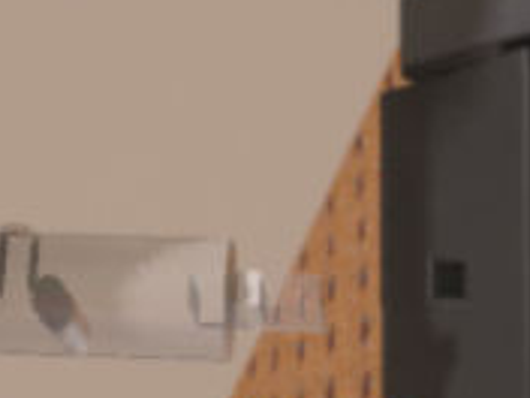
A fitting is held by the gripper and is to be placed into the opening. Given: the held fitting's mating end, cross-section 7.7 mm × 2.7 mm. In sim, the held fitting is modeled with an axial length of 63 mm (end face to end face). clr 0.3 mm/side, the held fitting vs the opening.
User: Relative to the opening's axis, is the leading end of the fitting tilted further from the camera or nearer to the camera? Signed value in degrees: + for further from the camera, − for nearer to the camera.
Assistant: -19
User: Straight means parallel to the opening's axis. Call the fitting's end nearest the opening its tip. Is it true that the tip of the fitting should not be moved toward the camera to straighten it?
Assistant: Yes
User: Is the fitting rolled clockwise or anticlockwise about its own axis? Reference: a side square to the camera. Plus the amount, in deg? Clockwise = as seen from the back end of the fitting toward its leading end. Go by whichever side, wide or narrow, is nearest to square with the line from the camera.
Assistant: anticlockwise, 15°
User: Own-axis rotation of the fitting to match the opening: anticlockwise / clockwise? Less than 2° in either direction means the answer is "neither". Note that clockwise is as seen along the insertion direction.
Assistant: clockwise
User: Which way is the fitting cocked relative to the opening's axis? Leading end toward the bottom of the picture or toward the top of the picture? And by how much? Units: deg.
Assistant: down, 2°
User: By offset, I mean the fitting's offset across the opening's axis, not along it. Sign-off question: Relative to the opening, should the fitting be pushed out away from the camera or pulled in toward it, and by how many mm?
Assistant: Out away from the camera, 1.4 mm
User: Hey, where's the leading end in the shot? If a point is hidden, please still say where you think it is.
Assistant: (323, 303)
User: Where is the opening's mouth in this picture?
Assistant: (446, 281)
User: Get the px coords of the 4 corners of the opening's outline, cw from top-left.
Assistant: (429, 261), (463, 262), (464, 302), (429, 299)
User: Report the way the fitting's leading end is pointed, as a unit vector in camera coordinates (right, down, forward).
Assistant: [0.99, 0.02, -0.15]
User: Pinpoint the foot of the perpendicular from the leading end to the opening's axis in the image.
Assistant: (318, 281)
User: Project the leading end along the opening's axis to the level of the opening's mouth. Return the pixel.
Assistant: (452, 302)
